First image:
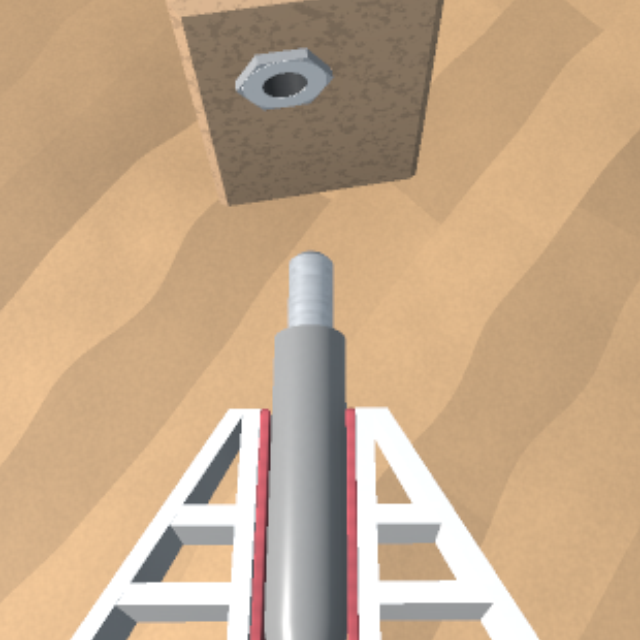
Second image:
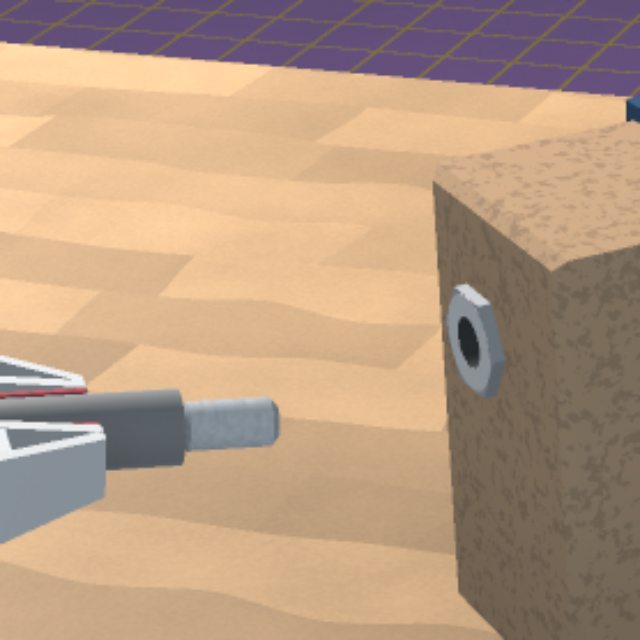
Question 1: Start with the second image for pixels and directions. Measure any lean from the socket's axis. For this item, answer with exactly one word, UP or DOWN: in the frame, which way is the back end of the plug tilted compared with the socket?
UP
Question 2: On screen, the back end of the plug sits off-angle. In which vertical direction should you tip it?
Down
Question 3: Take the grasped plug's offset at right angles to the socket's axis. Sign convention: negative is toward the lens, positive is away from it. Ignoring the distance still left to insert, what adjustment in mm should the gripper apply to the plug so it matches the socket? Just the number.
-1.9
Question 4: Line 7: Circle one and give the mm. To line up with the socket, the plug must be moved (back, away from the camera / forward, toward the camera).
Forward, toward the camera, 1.9 mm
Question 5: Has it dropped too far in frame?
Yes
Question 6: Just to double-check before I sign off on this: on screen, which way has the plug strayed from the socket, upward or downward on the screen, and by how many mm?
Downward, 3.5 mm
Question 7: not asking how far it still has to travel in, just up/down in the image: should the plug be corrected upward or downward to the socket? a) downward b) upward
b
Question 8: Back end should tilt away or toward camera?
toward
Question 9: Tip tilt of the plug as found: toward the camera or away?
As found, the tip is tilted 6° toward the camera.
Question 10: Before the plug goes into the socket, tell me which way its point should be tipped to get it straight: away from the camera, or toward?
Away
